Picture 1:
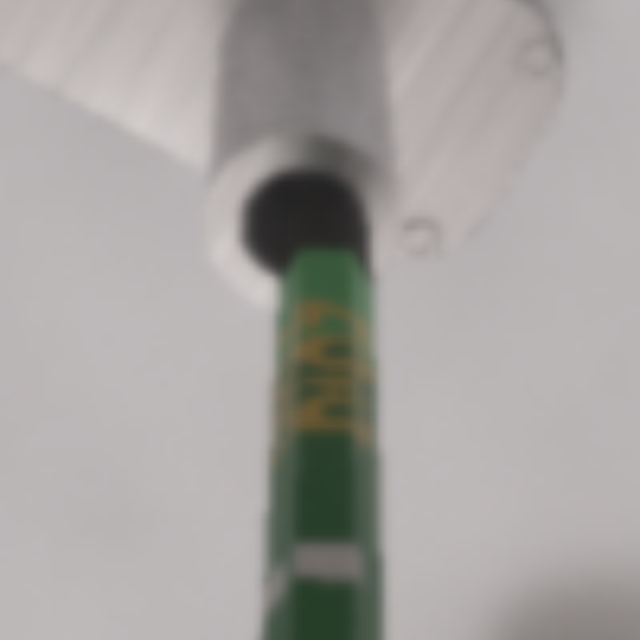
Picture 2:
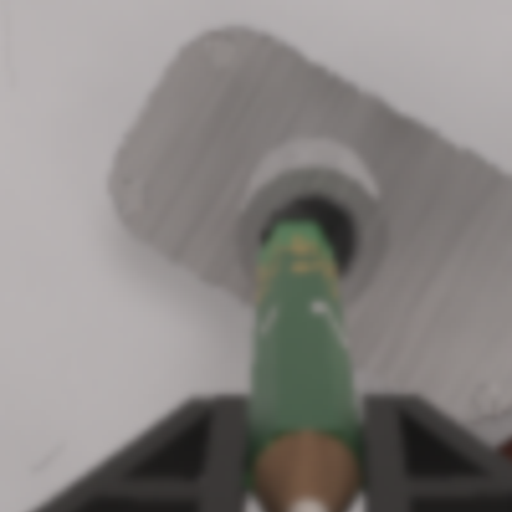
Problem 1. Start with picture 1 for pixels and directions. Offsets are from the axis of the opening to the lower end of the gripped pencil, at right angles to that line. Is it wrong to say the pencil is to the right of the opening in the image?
No
